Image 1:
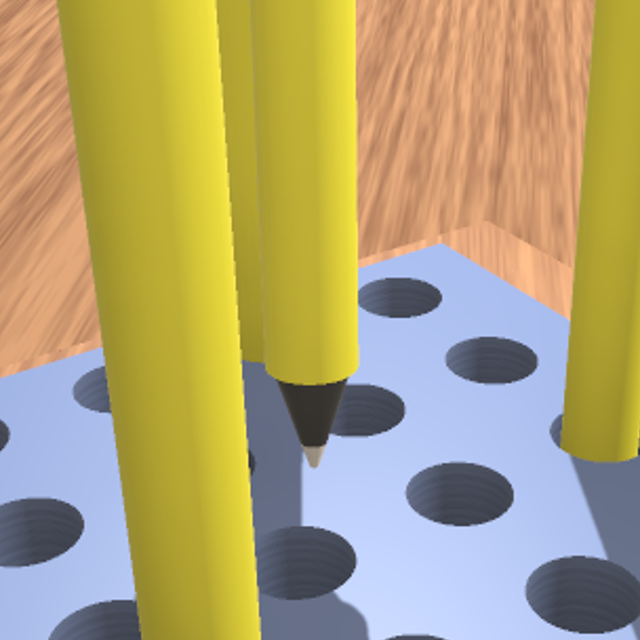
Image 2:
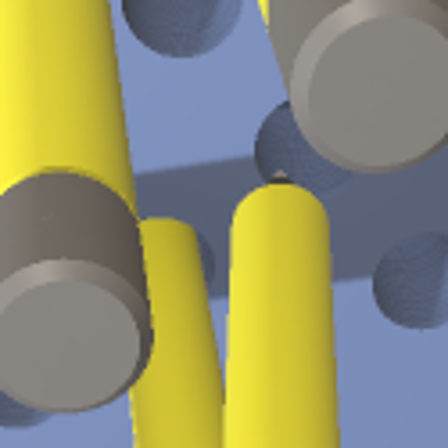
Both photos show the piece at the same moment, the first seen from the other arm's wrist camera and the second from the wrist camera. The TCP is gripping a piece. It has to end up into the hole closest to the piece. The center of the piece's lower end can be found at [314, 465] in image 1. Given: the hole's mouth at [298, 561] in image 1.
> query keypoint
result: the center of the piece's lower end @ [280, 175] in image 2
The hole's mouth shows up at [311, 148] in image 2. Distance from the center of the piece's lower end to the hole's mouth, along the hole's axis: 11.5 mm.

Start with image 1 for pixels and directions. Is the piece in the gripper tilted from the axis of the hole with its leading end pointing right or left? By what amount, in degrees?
Left, 0.8 degrees
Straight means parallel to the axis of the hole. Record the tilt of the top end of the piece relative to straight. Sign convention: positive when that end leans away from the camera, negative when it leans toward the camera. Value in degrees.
6.8°
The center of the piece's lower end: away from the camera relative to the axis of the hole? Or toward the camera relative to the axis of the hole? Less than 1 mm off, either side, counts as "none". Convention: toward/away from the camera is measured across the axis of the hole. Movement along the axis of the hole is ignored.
Away
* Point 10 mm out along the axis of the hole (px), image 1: [295, 500]
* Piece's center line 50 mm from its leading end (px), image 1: [304, 79]
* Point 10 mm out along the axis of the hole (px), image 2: [322, 181]
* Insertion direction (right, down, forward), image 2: [-0.12, -0.59, 0.79]
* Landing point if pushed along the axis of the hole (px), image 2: [269, 137]
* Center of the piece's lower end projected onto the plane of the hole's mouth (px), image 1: [317, 535]
